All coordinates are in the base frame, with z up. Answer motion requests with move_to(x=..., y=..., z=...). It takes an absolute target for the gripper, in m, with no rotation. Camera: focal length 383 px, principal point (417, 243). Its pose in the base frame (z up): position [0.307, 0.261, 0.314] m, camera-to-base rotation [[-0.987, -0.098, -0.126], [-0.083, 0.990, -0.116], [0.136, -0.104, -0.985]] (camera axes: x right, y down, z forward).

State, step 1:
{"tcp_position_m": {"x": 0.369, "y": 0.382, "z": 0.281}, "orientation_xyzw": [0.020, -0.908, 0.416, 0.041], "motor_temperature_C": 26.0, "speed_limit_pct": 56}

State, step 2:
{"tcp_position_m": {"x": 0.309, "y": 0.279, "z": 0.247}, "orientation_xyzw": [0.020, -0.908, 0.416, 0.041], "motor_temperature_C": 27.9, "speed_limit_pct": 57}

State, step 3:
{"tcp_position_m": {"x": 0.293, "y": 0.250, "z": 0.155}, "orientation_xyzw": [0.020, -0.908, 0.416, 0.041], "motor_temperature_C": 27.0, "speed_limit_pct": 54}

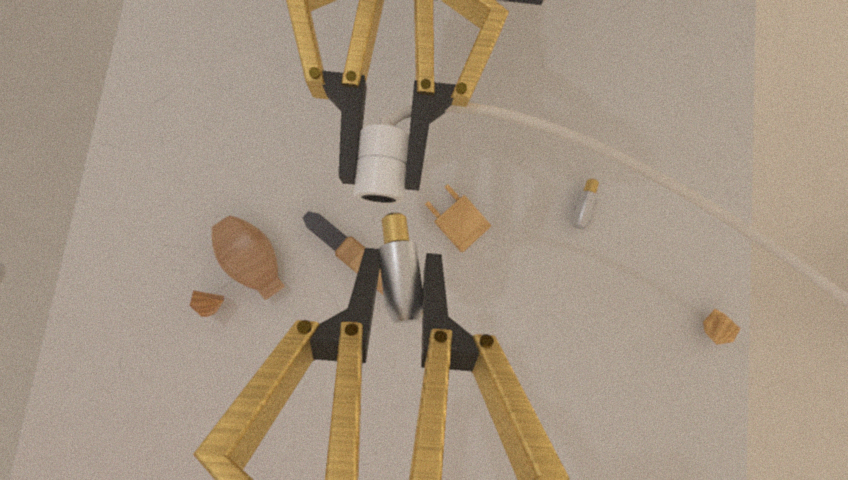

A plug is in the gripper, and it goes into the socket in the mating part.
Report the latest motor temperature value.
27.0 C
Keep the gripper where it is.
move_to(x=0.293, y=0.250, z=0.155)
